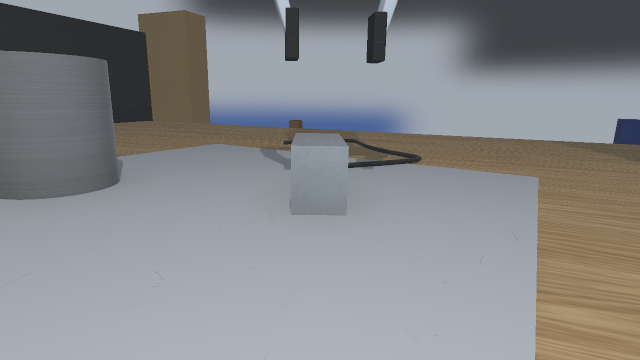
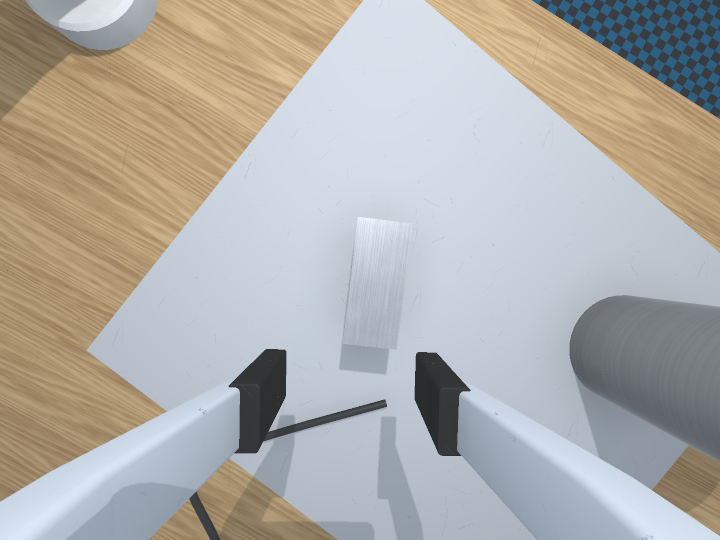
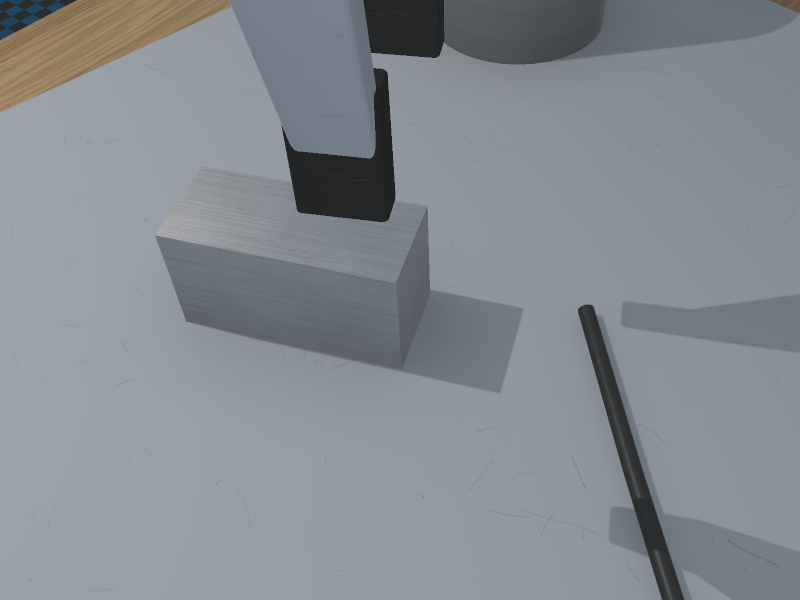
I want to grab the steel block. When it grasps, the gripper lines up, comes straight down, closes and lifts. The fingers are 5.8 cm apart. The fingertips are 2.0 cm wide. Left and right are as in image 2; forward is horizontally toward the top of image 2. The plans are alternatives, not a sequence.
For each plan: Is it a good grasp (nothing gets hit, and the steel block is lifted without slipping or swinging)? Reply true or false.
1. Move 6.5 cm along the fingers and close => false
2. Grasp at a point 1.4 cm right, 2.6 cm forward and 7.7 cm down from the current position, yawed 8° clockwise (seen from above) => true
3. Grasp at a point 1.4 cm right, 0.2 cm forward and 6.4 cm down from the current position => false
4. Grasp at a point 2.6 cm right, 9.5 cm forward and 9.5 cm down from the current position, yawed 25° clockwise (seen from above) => false
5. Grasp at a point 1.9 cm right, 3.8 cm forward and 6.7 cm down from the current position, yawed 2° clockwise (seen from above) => true
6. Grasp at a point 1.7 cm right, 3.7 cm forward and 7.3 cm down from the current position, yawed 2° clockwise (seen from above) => true
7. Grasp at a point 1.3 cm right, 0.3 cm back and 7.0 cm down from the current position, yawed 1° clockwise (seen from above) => false
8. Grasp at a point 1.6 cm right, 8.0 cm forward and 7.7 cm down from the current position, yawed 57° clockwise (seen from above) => false
